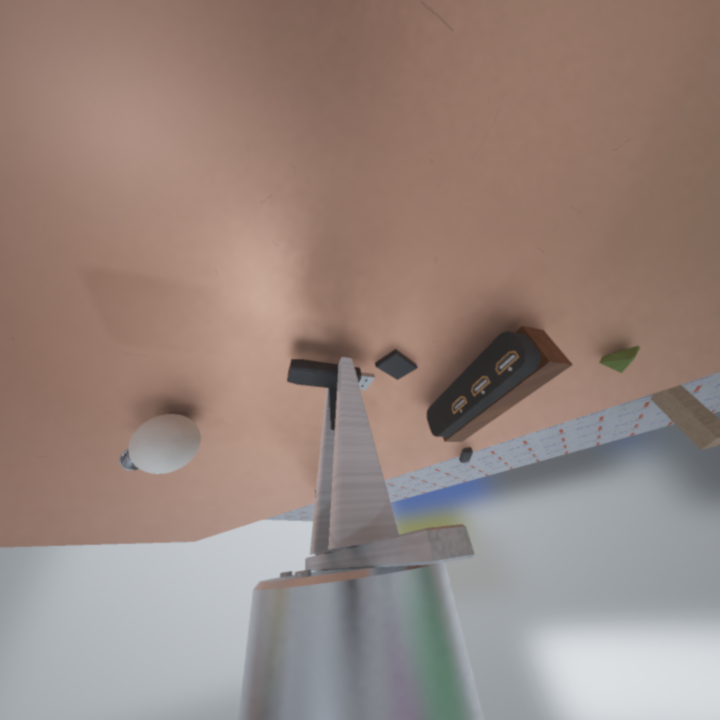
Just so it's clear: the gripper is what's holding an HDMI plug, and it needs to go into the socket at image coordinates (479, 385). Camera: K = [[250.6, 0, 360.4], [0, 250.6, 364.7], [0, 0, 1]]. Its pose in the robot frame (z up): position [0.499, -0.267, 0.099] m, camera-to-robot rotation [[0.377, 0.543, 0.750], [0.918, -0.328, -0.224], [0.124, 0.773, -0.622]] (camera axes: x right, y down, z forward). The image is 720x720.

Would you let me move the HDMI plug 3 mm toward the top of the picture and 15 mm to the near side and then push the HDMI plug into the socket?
Not yet. Tilt the HDMI plug's rear end 3 degrees toward the bottom of the picture and 3 degrees to the far side, pivoting on its tip. Then make that move, and push it straight in.
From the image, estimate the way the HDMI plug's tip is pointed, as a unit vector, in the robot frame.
[0.69, 0.73, 0.00]
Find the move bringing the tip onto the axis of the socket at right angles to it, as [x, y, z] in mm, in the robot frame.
[-10.7, 8.8, 6.8]
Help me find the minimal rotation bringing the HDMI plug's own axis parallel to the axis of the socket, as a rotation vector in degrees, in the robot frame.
[0, 0, 4]
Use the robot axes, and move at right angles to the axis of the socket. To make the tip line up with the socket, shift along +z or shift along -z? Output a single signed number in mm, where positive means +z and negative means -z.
7
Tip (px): x=370, y=381
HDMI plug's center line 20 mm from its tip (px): x=339, y=377
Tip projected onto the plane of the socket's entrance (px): x=463, y=388
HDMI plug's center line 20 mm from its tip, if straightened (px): x=338, y=378
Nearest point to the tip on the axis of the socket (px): x=379, y=376
